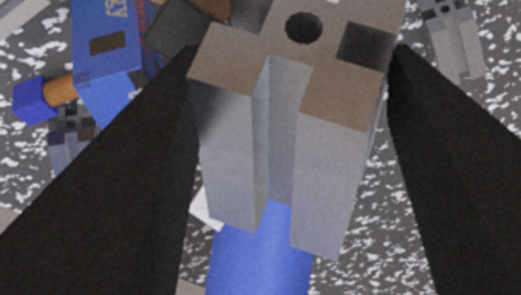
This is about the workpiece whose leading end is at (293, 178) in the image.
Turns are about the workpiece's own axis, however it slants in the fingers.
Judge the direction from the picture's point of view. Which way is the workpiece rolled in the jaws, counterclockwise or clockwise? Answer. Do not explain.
clockwise

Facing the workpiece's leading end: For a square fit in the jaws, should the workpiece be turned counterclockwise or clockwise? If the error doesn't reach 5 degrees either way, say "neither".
clockwise
